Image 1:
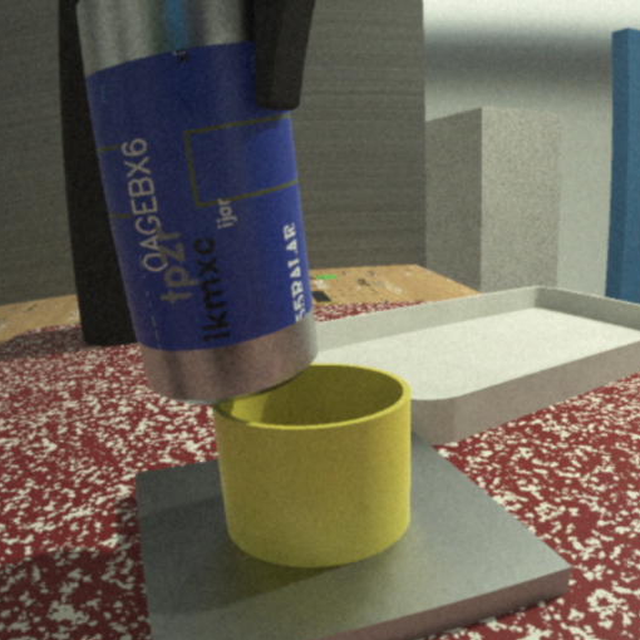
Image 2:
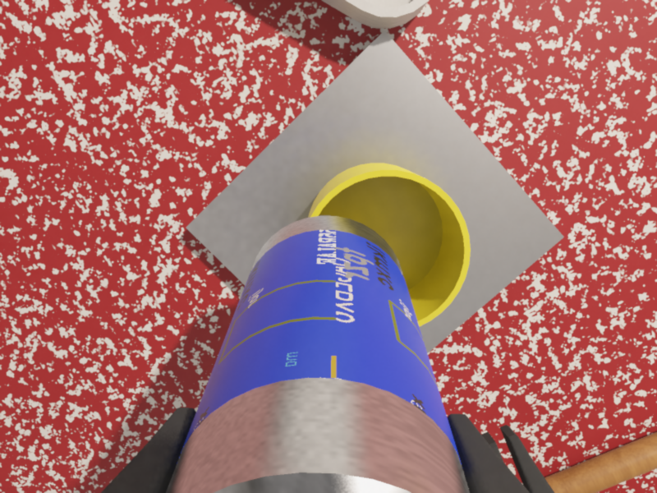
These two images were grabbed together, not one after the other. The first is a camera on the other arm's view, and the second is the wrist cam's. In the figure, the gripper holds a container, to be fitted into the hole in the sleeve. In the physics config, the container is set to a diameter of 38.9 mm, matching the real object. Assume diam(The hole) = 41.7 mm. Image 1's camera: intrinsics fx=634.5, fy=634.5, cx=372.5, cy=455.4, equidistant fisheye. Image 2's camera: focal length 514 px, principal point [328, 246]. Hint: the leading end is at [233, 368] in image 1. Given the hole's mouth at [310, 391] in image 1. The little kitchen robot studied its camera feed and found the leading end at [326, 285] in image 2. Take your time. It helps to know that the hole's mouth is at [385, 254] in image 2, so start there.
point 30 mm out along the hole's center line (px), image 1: [304, 257]
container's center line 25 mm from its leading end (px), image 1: [214, 260]
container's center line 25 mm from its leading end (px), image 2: [325, 335]
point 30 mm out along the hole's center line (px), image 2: [401, 288]
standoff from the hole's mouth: 6.1 mm
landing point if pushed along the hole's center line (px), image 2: [326, 279]
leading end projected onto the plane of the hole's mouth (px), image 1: [236, 393]
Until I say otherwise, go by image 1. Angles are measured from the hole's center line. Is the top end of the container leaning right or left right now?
Left
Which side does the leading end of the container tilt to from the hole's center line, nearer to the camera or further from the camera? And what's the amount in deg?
7° further
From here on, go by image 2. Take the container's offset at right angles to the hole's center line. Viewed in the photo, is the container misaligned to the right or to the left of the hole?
Left
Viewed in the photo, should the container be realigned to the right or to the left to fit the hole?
Right
